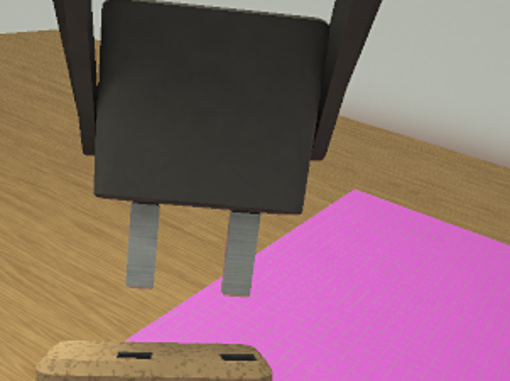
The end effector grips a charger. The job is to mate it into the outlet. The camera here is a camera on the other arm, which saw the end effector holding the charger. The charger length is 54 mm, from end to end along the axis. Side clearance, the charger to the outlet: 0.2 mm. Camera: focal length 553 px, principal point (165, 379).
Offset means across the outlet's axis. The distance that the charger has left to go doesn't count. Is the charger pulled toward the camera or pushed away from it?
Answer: pushed
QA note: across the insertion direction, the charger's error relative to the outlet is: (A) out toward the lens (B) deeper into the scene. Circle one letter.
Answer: B
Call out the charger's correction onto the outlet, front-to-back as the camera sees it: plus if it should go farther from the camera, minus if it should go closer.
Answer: -14 mm
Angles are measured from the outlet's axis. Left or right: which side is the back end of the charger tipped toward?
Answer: Right
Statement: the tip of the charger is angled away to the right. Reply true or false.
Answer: false
